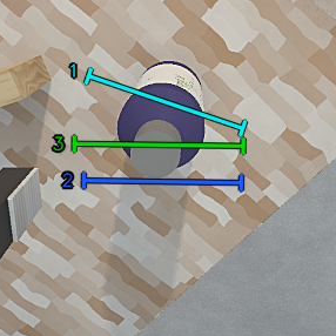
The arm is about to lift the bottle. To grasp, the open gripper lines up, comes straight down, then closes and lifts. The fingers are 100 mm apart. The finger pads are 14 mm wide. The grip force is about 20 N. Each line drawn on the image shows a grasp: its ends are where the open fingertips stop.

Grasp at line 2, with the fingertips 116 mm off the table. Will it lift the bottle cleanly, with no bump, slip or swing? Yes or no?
No
